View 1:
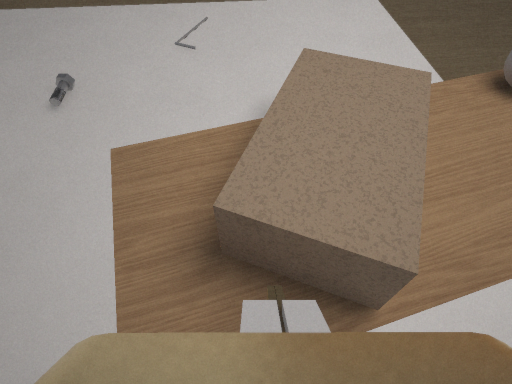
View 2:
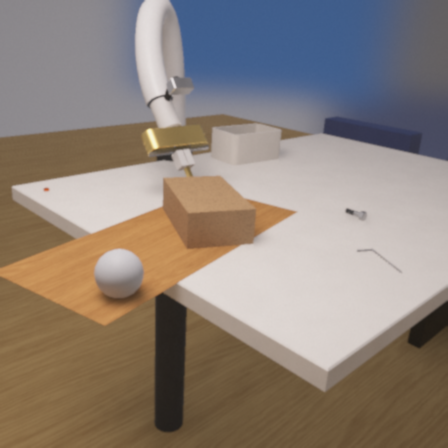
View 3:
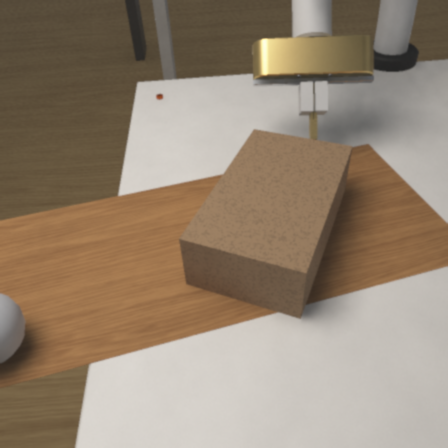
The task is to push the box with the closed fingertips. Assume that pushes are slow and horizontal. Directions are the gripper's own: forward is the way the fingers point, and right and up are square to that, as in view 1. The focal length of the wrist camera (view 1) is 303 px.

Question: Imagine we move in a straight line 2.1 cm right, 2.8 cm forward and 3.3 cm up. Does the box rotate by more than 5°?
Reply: No

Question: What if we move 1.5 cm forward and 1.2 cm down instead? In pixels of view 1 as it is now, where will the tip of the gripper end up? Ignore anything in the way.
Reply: (272, 304)

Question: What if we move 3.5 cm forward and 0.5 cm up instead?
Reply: (270, 264)

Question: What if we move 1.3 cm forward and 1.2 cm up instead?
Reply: (272, 264)
